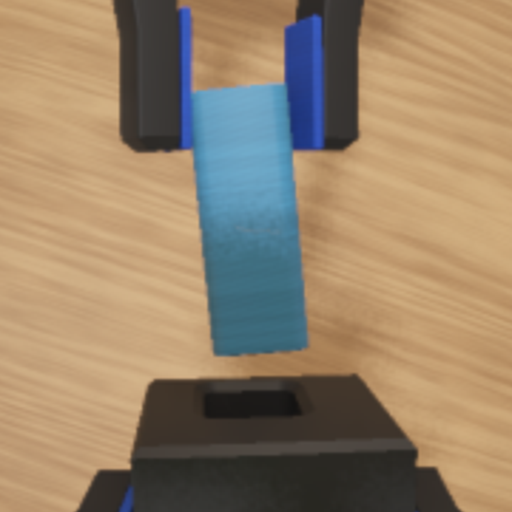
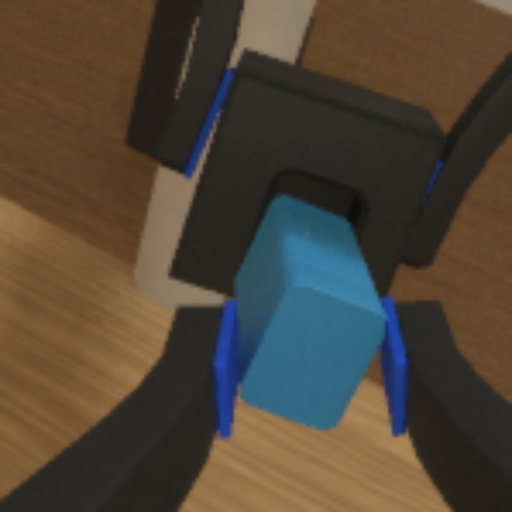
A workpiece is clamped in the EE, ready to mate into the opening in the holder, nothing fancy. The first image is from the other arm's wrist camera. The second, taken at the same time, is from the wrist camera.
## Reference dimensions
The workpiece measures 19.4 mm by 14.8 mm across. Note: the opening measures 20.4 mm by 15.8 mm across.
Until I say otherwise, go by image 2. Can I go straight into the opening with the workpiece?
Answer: Not yet. Swing the workpiece's tail end 4° to the left, pivoting on its tip. Roll it 6° anticlockwise, as seen from its tail end. Move the workpiece 2.2 mm to the right. Then push it straight in.
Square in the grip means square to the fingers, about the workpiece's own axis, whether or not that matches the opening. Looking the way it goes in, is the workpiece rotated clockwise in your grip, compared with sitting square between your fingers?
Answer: Yes
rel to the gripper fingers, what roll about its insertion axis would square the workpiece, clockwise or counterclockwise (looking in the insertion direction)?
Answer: counterclockwise
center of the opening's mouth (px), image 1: (251, 397)
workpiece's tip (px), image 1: (262, 341)
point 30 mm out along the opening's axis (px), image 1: (248, 212)
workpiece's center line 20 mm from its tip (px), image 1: (250, 218)
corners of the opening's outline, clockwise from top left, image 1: (202, 383), (292, 381), (307, 413), (203, 416)
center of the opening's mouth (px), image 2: (305, 238)
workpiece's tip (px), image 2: (292, 257)
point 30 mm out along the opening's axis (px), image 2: (306, 298)
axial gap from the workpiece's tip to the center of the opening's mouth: 9.1 mm
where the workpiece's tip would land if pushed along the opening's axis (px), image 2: (293, 240)
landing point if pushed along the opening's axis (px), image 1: (262, 395)
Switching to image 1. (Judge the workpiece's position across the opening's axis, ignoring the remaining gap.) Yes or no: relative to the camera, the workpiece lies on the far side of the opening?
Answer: Yes
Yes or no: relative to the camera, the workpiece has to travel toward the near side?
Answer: Yes
